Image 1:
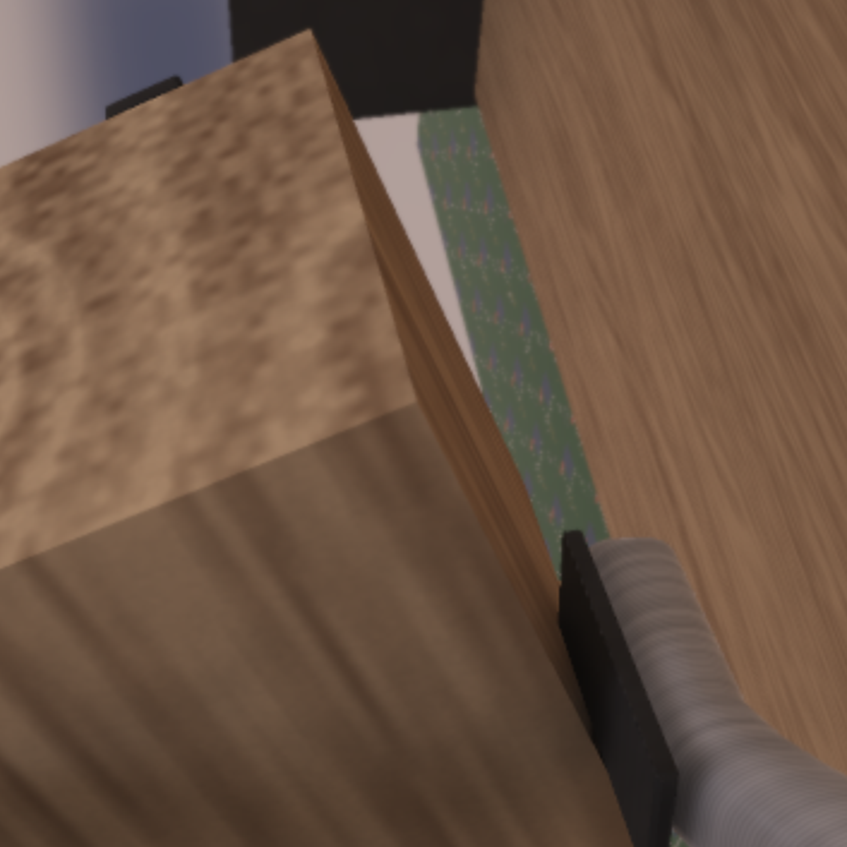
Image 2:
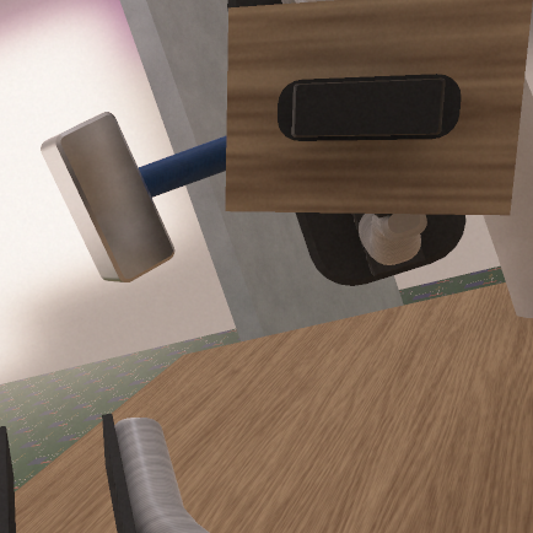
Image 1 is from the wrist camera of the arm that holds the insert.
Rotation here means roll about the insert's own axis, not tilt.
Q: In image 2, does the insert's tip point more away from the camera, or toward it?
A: toward

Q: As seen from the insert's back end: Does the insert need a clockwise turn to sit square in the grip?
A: yes

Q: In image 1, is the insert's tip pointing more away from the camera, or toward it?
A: away

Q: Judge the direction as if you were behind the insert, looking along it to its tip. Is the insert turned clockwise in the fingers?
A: no

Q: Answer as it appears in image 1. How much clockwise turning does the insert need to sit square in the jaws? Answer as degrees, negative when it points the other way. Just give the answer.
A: 20

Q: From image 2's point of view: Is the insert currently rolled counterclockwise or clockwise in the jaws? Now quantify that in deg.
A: 20° clockwise
